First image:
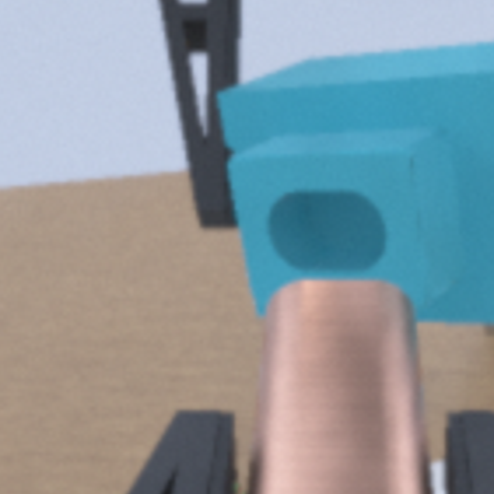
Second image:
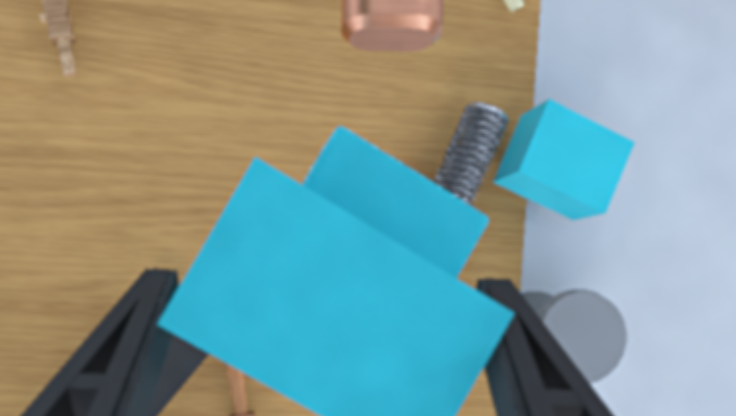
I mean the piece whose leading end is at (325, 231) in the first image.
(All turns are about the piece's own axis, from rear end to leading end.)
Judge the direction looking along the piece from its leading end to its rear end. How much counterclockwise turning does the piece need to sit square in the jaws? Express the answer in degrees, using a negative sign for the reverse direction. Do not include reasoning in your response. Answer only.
-9.5
